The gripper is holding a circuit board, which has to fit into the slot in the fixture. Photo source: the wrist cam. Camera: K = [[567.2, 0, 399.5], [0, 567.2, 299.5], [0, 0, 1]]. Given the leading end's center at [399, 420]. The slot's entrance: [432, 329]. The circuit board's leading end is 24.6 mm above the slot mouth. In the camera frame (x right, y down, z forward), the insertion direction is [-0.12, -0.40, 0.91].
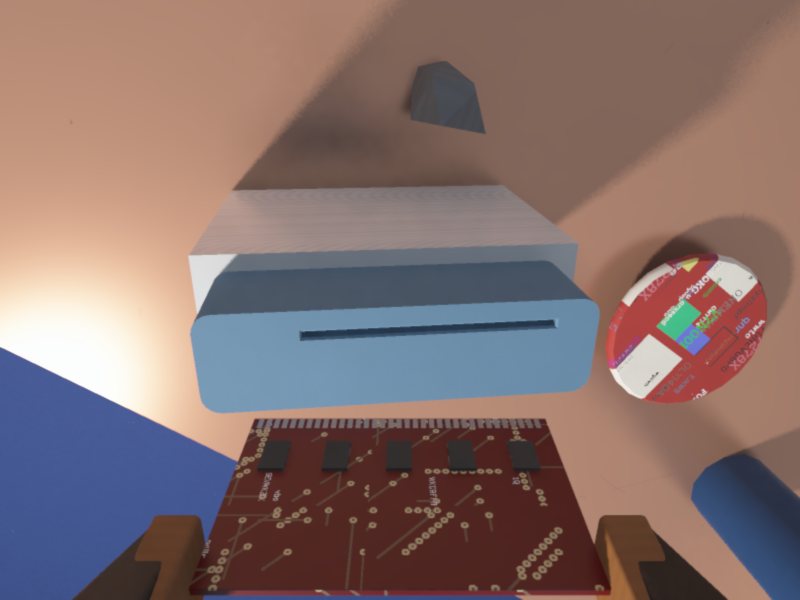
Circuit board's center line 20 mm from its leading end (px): [399, 476]
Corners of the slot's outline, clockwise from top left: [305, 332], [552, 320], [551, 326], [306, 338]
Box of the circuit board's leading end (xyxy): [260, 418, 539, 423]
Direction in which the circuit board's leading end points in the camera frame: [0.00, -0.41, 0.91]
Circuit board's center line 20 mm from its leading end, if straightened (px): [410, 475]
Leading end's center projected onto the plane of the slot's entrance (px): [389, 370]
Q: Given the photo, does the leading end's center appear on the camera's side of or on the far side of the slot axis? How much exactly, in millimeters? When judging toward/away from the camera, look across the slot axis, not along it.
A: 9 mm to the far side
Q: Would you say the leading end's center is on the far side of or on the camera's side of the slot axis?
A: Far side
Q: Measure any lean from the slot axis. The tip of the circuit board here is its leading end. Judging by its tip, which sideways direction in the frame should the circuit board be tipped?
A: Left
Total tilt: 7 degrees
